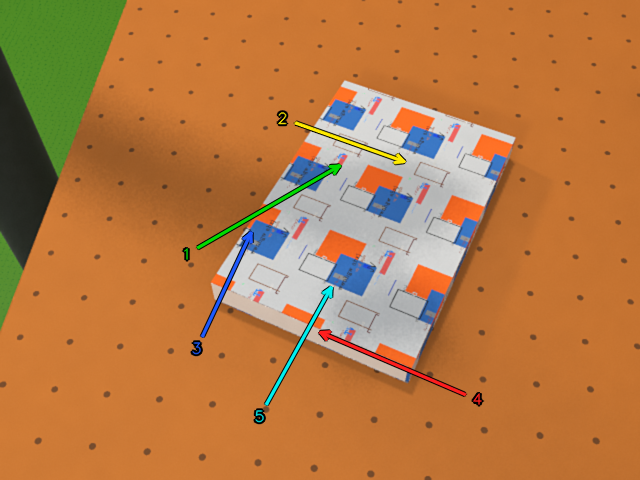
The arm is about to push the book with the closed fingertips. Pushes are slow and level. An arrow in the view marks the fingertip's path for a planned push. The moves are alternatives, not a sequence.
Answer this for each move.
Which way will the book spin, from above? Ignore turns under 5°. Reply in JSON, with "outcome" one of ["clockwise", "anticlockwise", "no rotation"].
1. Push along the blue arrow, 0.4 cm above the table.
{"outcome": "clockwise"}
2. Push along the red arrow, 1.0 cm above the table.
{"outcome": "clockwise"}
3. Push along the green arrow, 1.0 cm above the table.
{"outcome": "clockwise"}
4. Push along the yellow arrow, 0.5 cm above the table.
{"outcome": "clockwise"}
